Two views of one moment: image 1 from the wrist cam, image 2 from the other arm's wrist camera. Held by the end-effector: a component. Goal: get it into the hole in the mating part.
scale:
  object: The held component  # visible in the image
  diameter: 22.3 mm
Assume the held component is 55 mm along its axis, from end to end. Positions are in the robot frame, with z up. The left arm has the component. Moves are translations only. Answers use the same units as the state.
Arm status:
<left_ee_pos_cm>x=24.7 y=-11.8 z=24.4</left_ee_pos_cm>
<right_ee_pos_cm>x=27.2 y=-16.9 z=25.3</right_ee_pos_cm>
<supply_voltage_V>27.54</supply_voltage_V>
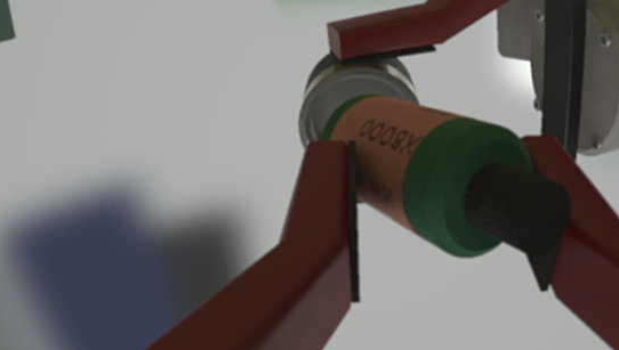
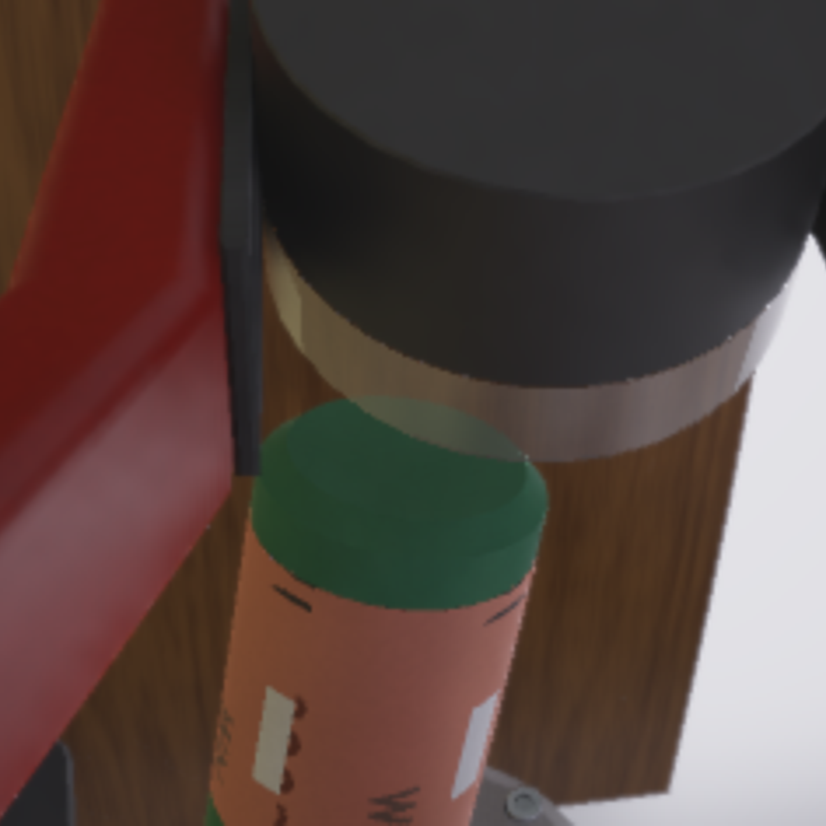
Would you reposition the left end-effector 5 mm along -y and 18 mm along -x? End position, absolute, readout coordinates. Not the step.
x=22.9 y=-12.3 z=24.4
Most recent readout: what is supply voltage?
27.54 V
